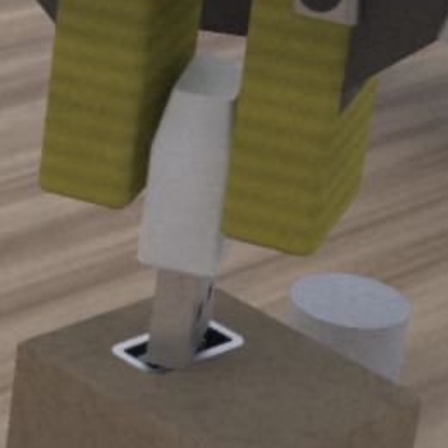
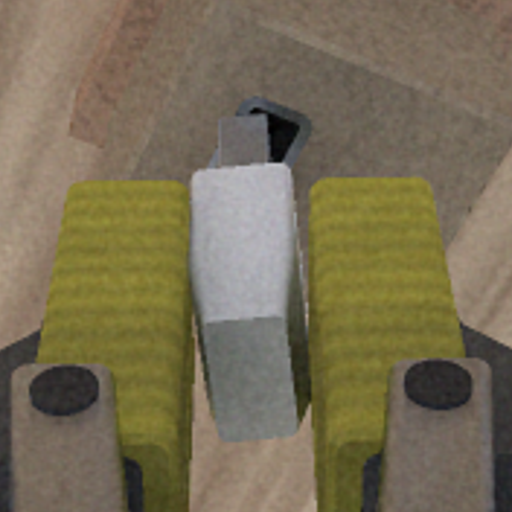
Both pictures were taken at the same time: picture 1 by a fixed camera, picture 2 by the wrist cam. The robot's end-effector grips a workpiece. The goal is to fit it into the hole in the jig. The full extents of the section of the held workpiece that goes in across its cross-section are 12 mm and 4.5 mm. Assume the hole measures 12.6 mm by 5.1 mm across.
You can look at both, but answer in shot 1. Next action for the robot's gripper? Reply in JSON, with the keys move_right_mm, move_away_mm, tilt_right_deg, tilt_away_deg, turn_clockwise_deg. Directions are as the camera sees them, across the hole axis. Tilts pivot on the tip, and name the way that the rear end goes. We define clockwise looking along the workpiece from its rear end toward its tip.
{"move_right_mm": 0.1, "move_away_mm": 0.1, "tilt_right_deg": 0, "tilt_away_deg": 0, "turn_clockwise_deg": 31}

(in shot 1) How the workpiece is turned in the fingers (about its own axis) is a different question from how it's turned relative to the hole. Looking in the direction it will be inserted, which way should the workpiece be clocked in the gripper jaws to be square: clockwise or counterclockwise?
Clockwise

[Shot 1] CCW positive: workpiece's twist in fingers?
+5.7°

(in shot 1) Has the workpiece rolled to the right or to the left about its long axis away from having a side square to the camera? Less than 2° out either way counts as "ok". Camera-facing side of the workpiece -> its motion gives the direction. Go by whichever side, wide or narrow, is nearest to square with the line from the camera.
left
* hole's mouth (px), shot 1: (178, 345)
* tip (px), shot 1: (177, 344)
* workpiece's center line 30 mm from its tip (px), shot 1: (213, 86)
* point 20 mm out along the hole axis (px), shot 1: (201, 176)
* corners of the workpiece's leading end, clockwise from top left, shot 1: (169, 317), (209, 325), (186, 373), (144, 363)
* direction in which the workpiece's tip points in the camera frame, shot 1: [-0.10, 0.92, 0.37]
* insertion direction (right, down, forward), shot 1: [-0.10, 0.92, 0.37]
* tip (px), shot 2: (248, 169)
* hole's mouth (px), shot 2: (249, 167)
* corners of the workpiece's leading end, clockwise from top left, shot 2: (217, 117), (265, 112), (278, 219), (232, 224)
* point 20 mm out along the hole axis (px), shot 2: (250, 292)
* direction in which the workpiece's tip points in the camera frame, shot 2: [-0.02, -0.47, 0.88]
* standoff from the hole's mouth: 0.000 m
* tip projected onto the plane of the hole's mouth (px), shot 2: (248, 168)
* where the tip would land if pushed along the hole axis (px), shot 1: (177, 345)
